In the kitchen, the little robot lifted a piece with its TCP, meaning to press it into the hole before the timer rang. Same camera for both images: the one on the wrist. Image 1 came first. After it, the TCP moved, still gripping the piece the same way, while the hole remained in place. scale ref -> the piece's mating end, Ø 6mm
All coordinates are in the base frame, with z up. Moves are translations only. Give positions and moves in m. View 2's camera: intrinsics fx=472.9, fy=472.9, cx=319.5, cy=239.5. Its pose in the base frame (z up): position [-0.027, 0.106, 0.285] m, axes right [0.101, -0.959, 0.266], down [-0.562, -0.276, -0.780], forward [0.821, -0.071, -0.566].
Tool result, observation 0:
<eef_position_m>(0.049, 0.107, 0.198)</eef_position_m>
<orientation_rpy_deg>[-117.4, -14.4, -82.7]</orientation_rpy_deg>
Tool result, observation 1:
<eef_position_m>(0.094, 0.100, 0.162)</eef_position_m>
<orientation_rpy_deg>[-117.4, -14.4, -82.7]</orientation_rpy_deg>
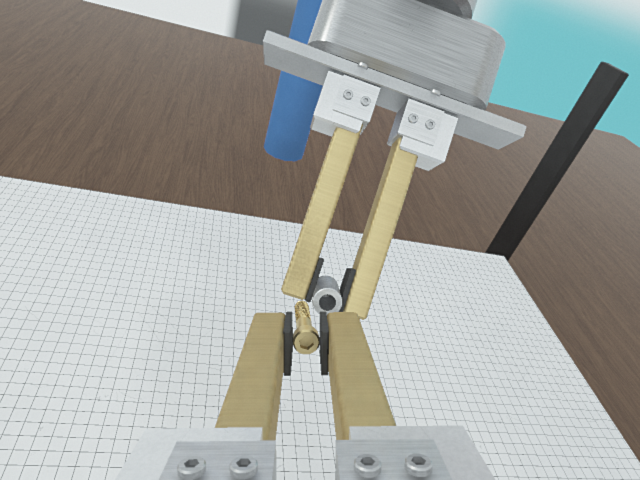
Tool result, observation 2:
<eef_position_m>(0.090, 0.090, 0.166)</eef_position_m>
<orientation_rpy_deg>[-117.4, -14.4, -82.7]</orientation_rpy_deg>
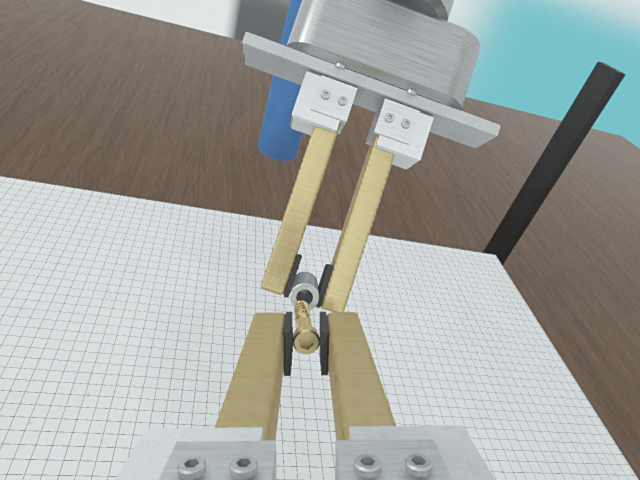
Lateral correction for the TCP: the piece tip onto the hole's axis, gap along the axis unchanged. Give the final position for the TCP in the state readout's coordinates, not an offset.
(0.091, 0.089, 0.168)
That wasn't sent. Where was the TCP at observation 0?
(0.049, 0.107, 0.198)
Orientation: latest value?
[-117.4, -14.4, -82.7]
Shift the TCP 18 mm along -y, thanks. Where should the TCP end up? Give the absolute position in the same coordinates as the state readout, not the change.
(0.090, 0.072, 0.166)
